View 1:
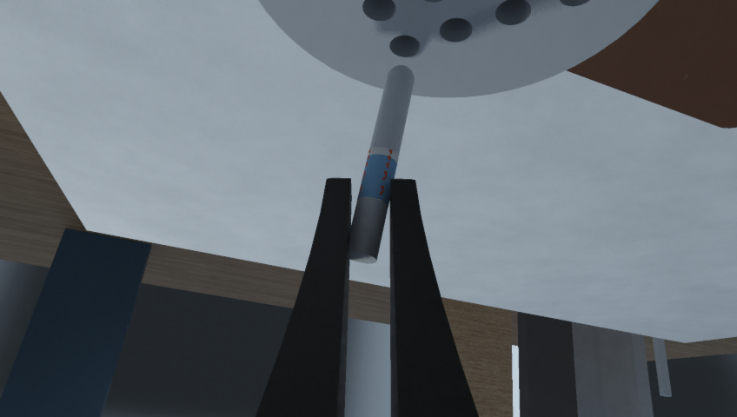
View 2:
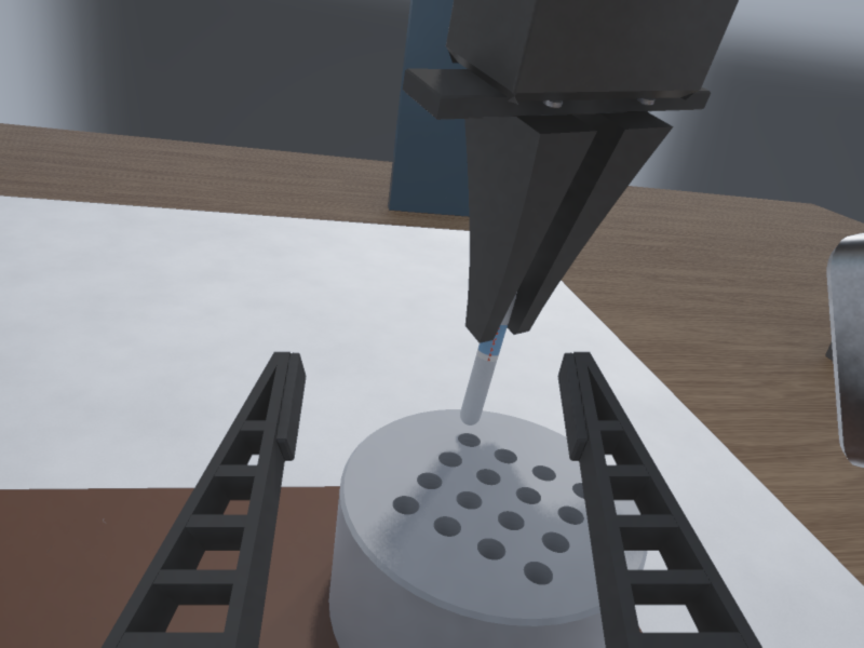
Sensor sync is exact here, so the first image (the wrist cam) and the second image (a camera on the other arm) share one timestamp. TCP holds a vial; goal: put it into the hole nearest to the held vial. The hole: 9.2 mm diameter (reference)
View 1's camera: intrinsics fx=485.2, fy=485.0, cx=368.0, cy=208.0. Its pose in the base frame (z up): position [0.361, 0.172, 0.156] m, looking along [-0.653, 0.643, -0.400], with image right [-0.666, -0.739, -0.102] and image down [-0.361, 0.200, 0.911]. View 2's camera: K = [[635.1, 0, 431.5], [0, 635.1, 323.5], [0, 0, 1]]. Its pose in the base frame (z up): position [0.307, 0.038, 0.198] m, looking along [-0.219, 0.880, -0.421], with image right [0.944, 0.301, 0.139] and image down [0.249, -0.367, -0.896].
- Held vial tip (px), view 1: (402, 68)
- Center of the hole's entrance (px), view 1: (404, 46)
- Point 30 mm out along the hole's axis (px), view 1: (397, 132)
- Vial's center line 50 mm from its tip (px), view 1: (368, 221)
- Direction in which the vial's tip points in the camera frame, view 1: [0.20, -0.90, 0.39]
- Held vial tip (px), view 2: (467, 423)
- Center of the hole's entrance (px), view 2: (469, 439)
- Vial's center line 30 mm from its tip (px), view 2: (487, 356)
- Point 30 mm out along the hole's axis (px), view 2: (482, 374)
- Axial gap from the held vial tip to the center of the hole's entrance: 6 mm
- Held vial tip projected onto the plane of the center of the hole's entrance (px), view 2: (465, 435)
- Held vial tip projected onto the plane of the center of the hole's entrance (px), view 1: (404, 53)
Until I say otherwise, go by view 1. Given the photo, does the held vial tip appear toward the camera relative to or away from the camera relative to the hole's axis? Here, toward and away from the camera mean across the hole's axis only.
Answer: Away
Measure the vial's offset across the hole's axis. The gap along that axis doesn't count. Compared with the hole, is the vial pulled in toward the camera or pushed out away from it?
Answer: Pushed out
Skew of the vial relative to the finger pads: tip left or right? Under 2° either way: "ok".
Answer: Right
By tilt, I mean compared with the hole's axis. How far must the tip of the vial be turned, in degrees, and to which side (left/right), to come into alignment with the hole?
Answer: 6 degrees, left
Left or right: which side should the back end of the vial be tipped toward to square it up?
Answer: Right
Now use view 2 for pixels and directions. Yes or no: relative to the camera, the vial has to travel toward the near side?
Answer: Yes
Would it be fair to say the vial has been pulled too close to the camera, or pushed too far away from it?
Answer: pushed
